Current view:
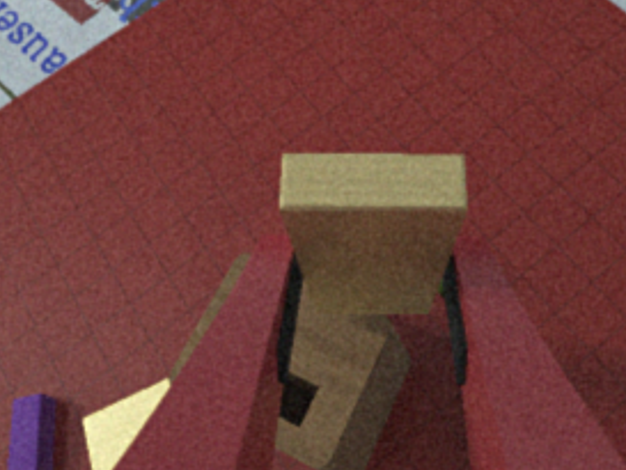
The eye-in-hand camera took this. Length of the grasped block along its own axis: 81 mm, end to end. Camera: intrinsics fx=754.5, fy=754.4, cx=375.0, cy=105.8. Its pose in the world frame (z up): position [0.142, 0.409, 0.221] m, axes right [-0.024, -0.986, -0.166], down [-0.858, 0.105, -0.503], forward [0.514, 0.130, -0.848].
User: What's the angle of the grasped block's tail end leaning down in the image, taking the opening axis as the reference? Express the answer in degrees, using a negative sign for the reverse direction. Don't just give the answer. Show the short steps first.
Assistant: Leading end at (372, 295)
50 mm back along its center line: (373, 239)
If it were straight, that would be at (326, 216)
The difference has a component of 24.0 px down in the image
At about 5.23 px/mm, that's 24.0 / 5.23 = 4.6 mm
Its tail end leans asin(4.6 / 50) = 5° that way, so its leading end points up in the image
Answer: 5
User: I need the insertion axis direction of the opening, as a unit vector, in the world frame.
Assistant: [0.00, 0.00, -1.00]
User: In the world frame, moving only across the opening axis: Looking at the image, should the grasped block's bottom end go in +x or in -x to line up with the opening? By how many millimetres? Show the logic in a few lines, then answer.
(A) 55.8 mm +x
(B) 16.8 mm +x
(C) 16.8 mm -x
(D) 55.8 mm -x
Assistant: Move right ≈ -28.3 mm, along [-0.02, -1.00, 0.00]
Move down in the image ≈ 17.4 mm, along [-1.00, 0.02, 0.00]
x: -28.3 × -0.02 + 17.4 × -1.0 = -16.8 mm
Answer: C
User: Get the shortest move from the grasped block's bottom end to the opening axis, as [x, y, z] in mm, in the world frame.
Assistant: [-16.7, 28.7, 0.0]
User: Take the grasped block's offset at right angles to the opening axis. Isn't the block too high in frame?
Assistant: Yes
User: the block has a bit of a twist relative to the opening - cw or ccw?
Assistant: ccw
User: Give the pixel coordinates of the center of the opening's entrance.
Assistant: (260, 381)
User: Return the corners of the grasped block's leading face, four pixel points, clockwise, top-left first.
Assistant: (320, 279), (425, 280), (425, 312), (319, 311)
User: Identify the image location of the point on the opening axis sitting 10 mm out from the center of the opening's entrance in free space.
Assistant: (247, 373)
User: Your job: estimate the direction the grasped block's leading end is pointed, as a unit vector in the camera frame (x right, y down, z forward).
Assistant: [0.00, 0.43, 0.90]
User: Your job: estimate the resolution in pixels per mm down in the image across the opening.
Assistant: 4.4
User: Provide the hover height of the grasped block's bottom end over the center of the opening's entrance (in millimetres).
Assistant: 6.5 mm
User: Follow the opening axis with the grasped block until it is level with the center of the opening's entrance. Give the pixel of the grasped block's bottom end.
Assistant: (377, 303)
